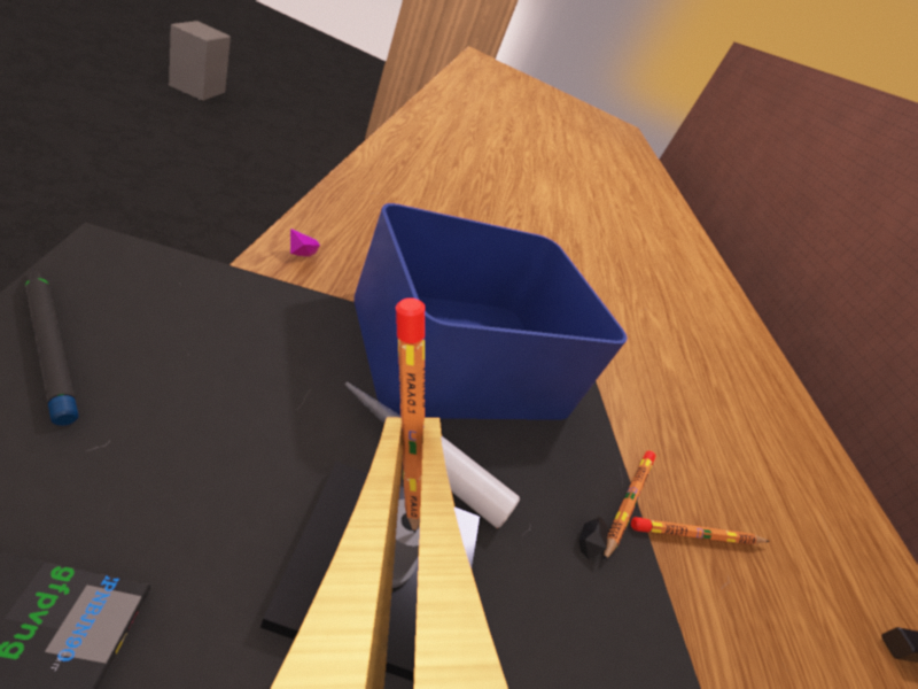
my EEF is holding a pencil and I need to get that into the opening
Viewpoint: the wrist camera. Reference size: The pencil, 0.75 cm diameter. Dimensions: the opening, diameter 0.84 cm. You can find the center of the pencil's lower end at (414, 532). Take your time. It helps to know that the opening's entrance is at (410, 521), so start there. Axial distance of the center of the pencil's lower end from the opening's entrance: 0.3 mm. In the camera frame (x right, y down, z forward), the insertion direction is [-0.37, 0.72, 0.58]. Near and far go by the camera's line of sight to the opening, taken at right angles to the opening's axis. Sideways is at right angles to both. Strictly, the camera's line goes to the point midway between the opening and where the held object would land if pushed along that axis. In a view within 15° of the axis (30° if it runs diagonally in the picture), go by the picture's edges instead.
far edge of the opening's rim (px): (415, 514)
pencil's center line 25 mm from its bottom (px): (414, 495)
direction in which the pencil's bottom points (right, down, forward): [-0.04, 0.77, 0.63]
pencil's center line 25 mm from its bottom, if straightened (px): (436, 497)
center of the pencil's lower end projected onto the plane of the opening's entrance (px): (414, 532)

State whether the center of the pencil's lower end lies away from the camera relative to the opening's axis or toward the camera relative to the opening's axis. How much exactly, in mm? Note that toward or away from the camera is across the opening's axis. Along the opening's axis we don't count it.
toward, 3.3 mm

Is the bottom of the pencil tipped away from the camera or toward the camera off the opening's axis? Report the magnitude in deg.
away, 8°

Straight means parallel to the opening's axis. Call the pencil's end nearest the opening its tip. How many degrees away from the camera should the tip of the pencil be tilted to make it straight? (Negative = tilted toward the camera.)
-8°

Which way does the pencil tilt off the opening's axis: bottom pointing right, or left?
right
